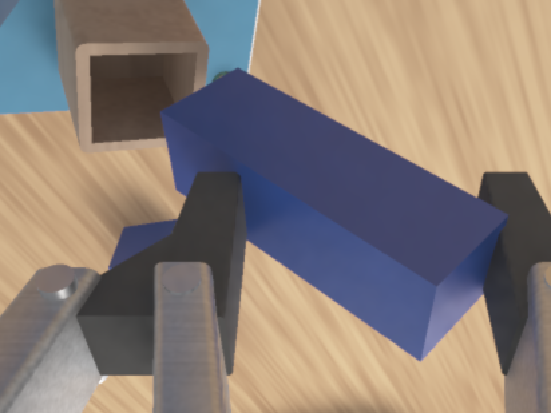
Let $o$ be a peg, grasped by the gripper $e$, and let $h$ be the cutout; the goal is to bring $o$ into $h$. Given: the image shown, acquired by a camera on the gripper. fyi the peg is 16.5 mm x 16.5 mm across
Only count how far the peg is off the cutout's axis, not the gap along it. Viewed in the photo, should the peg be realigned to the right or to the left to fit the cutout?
Left
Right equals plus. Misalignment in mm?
7.9 mm
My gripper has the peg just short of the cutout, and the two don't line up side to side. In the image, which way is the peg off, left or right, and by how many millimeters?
Right, 7.9 mm
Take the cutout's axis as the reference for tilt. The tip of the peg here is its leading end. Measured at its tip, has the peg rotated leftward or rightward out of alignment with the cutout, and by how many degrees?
Leftward, 26°
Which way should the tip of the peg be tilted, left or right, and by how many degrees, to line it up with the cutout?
Right, 26 degrees
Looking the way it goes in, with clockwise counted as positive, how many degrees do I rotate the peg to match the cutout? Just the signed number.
+11
